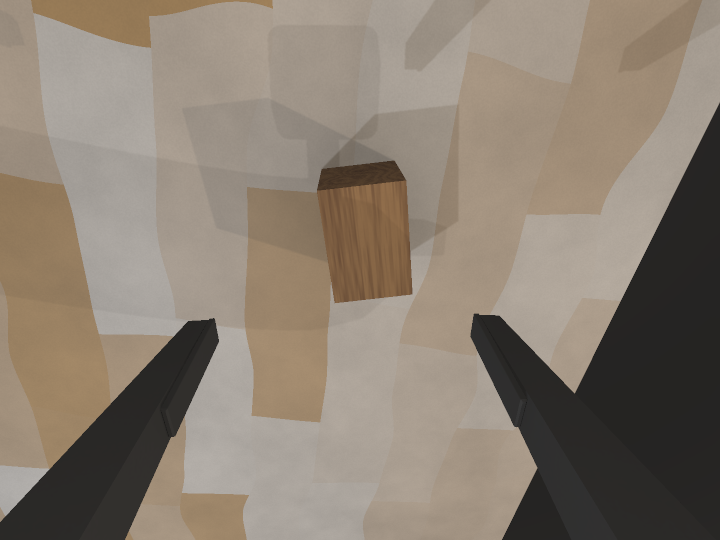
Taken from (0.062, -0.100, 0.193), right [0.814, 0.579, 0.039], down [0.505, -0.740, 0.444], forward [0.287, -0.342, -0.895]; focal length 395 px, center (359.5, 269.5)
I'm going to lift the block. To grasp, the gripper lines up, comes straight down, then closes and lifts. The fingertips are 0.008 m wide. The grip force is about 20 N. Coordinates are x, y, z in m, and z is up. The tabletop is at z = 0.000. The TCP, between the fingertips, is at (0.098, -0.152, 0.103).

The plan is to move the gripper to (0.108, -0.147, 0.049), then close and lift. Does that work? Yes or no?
No

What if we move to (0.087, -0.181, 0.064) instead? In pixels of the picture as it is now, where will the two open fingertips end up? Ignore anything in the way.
(184, 309) and (369, 306)

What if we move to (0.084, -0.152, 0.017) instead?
(243, 206) and (395, 205)

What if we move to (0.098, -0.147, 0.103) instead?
(224, 318) and (482, 313)

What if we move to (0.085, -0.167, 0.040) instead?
(213, 254) and (380, 252)

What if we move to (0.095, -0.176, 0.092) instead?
(182, 357) and (403, 352)

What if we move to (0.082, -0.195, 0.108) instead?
(91, 418) and (336, 411)

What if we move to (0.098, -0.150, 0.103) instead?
(220, 324) and (476, 320)

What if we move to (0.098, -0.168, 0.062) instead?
(227, 298) and (411, 295)
